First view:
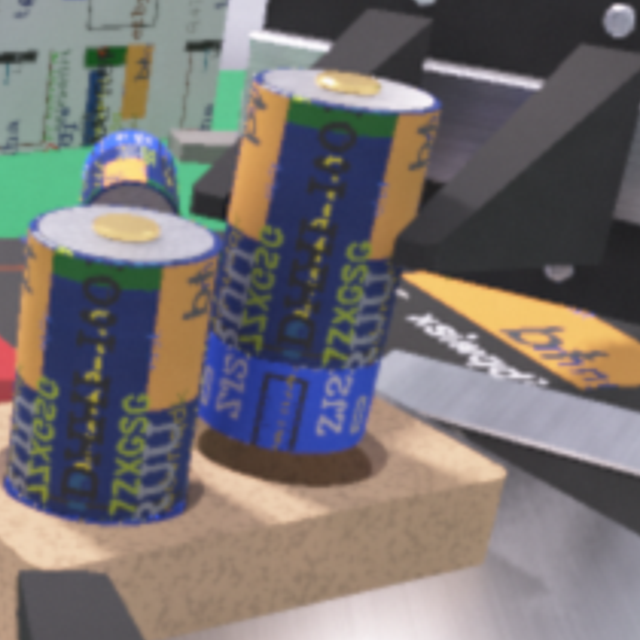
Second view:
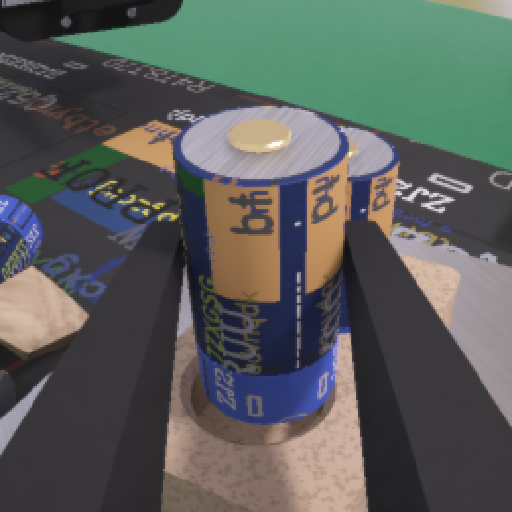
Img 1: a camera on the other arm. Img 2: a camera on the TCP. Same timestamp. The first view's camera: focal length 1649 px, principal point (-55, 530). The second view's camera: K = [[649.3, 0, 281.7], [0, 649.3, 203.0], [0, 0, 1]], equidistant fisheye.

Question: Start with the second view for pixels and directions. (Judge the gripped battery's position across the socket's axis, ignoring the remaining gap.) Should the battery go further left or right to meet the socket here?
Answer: left
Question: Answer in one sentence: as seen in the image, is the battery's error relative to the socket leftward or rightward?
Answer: Its error is rightward.
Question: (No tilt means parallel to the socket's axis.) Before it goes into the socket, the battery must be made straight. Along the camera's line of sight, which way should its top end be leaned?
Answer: Away from the camera
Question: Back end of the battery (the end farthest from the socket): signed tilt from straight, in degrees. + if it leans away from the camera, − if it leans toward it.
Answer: -2°
